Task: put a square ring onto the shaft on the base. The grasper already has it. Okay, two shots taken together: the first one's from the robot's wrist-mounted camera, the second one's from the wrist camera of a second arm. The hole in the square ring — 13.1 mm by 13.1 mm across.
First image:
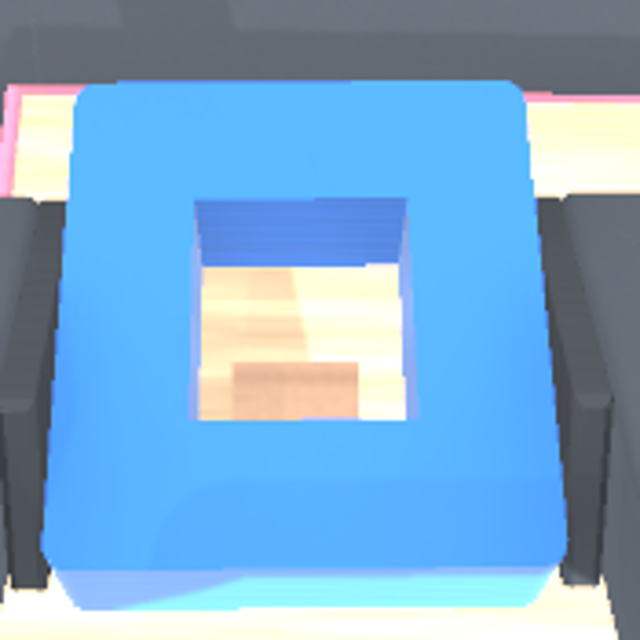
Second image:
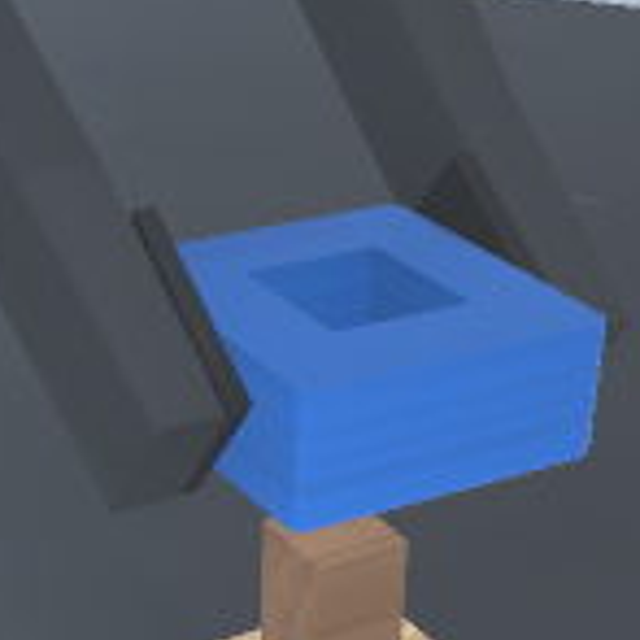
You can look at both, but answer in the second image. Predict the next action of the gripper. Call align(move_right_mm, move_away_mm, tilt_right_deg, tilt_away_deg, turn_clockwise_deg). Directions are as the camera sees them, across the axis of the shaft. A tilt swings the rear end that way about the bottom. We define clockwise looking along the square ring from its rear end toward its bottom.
align(-0.5, 0.7, -2, -1, 1)
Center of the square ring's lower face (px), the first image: (301, 366)
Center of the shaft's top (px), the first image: (295, 426)
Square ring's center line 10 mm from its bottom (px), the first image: (302, 315)
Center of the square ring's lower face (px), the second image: (345, 419)
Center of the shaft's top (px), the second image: (334, 530)
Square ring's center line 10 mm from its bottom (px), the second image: (353, 308)
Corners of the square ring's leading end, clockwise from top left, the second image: (111, 384), (386, 324), (594, 456), (294, 538)
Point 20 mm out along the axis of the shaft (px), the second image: (342, 318)
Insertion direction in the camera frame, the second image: [0.02, 0.89, 0.45]
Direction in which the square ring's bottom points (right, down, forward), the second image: [-0.02, 0.90, 0.44]
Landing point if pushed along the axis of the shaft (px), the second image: (340, 534)
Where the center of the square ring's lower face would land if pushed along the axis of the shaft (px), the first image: (295, 413)
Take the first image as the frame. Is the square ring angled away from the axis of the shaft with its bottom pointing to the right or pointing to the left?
Right
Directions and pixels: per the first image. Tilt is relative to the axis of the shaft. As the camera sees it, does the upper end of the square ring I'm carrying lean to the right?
No
